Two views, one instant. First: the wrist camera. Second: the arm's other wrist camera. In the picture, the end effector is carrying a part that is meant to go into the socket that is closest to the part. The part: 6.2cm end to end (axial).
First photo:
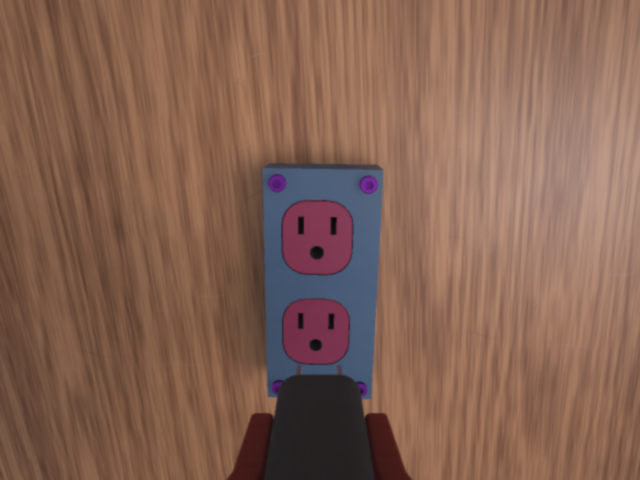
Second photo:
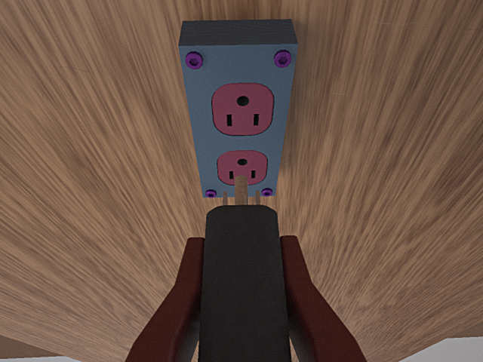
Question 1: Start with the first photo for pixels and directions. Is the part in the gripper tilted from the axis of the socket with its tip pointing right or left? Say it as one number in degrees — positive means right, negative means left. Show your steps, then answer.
Tip at [319, 387]
30 mm back along its center line: [319, 454]
If it were straight, that would be at [317, 456]
The difference has a component of 1.8 px right
At about 3.89 px/mm, that's 1.8 / 3.89 = 0.5 mm
Its rear end leans asin(0.5 / 30) = 1° that way, so its tip points left
Final answer: -1
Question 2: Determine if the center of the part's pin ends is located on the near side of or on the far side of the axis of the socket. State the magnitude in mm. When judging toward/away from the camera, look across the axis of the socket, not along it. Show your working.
The first photo: tip at [319, 387], socket at [315, 332]
The second photo: tip at [241, 187], socket at [242, 111]
Let g be the gap along the axis, d the offset away from the first photo's camera, and s the offset to the right in the first photo
s ≈ 2.0 mm
In the first photo it looks 17.3 mm out along the axis: 0.46 g + 0.89 d - 0.01 s = 17.3
In the second photo it looks 28.2 mm out along the axis: 0.63 g - 0.77 d - 0.05 s = 28.2
Solving: g = 42.1 mm, d = -2.3 mm
Final answer: near side, 2.3 mm
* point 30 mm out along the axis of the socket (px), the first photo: [313, 372]
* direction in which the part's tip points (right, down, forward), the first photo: [0.00, -0.24, 0.97]
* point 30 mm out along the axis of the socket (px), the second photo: [245, 160]
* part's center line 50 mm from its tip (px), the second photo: [244, 328]
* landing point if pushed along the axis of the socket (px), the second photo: [238, 115]
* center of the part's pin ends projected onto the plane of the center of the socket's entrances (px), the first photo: [320, 327]
